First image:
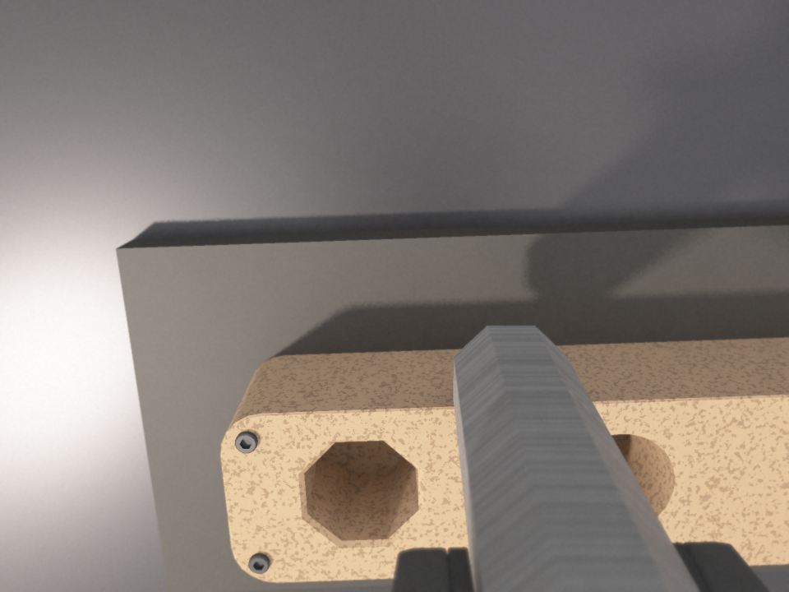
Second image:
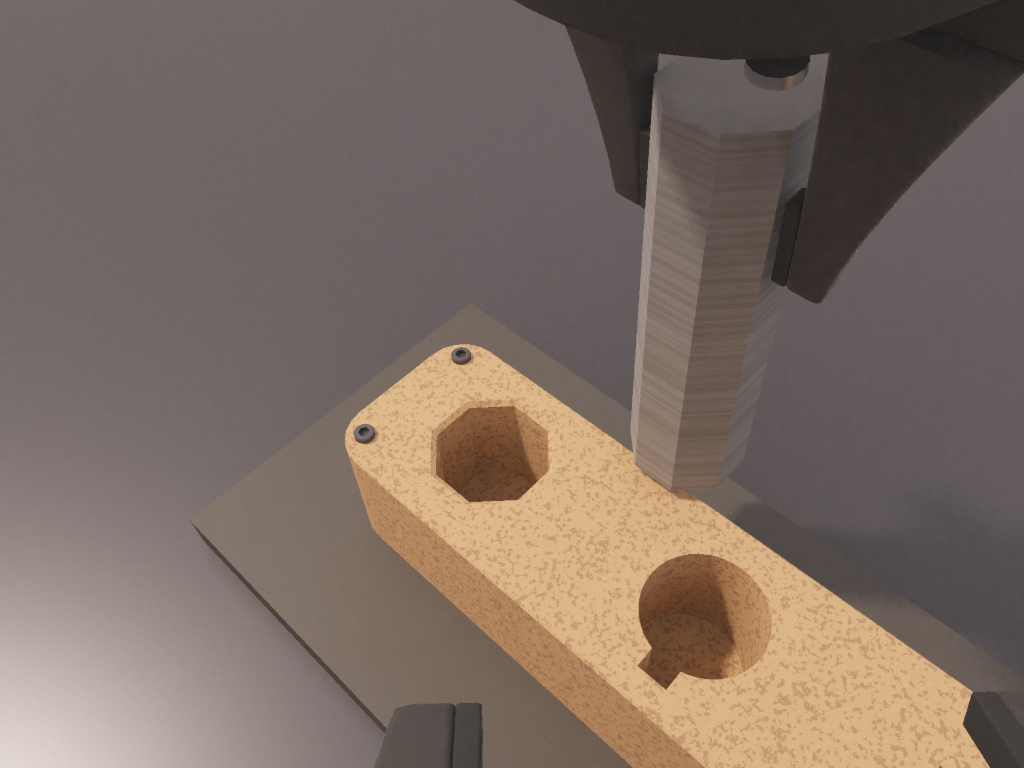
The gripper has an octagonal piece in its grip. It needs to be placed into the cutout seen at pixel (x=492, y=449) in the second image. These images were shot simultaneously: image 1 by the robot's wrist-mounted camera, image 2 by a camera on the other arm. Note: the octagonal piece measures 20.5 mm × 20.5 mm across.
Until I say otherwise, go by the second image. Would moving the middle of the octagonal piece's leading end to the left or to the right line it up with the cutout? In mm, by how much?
left, 37 mm
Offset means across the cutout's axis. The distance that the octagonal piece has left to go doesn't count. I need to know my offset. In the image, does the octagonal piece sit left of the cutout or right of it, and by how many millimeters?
Right of it, 37 mm
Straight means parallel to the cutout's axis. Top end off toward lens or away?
away
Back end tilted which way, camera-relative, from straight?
Away from the camera.
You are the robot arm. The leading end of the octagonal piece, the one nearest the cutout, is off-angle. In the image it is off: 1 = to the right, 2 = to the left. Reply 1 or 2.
1
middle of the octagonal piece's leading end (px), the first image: (509, 378)
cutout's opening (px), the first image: (361, 494)
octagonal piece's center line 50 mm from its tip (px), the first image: (565, 556)
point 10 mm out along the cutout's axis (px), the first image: (360, 525)
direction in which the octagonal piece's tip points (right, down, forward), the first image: [0.04, -0.28, 0.96]
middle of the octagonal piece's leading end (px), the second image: (685, 444)
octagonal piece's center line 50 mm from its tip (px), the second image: (716, 245)
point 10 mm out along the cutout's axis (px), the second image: (489, 419)
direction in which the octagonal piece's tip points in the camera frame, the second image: [0.07, 0.65, 0.76]
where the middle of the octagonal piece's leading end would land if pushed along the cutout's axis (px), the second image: (684, 451)
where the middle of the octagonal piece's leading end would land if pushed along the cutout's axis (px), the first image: (507, 373)
